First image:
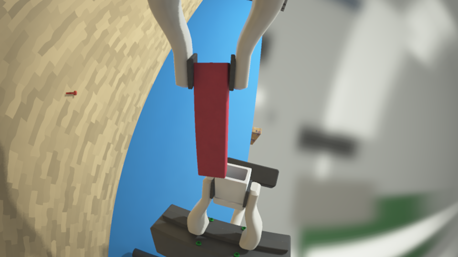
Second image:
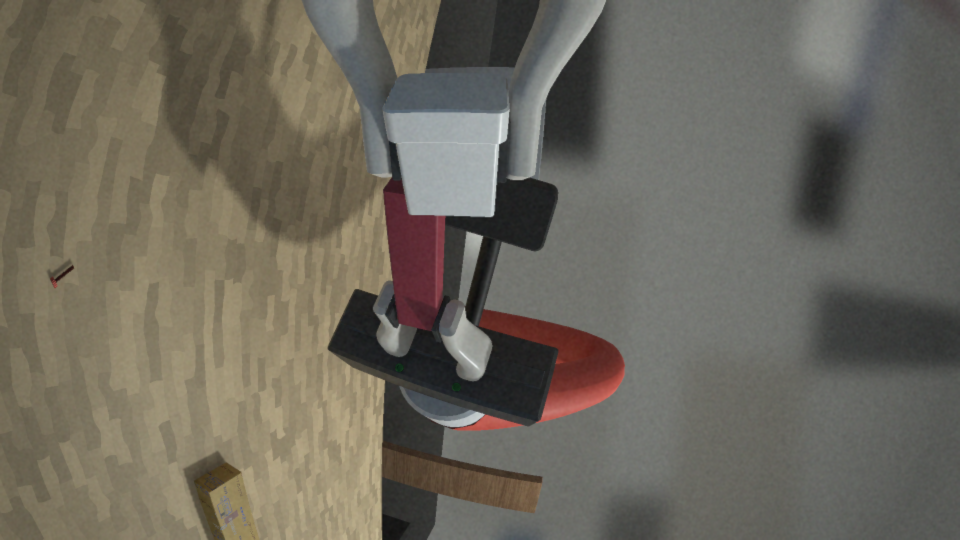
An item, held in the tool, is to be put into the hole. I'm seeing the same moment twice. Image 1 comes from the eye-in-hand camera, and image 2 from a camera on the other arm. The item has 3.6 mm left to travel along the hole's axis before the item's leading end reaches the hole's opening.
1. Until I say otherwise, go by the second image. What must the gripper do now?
Tilt the item's tail end 5.8° right and 9.1° away from the camera, pivoting on its leading end. Twist it 8.8° clockwise, as seen from its tail end. Move the item 10.2 mm right and 9.7 mm toward the camera. Then slide it straight in.

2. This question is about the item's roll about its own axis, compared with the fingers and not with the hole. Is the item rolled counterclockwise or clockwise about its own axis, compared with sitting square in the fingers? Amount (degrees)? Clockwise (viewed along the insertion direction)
7.3° clockwise
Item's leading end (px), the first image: [212, 172]
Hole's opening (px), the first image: [233, 172]
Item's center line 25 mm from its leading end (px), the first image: [212, 136]
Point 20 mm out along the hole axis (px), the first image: [235, 149]
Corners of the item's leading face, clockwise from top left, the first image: [201, 166], [227, 169], [225, 178], [197, 175]
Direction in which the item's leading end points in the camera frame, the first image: [-0.03, 0.93, 0.37]
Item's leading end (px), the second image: [415, 185]
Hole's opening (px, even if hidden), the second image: [452, 195]
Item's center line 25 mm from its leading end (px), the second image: [416, 248]
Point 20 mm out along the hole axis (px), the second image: [455, 241]
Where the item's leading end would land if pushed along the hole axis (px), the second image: [413, 176]
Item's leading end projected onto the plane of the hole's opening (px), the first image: [212, 175]

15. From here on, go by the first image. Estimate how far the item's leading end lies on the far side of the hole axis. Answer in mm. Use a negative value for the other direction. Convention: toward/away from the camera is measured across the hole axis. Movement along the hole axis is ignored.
-4.1

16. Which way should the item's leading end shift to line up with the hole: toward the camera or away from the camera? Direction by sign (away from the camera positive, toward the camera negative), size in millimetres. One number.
4.1
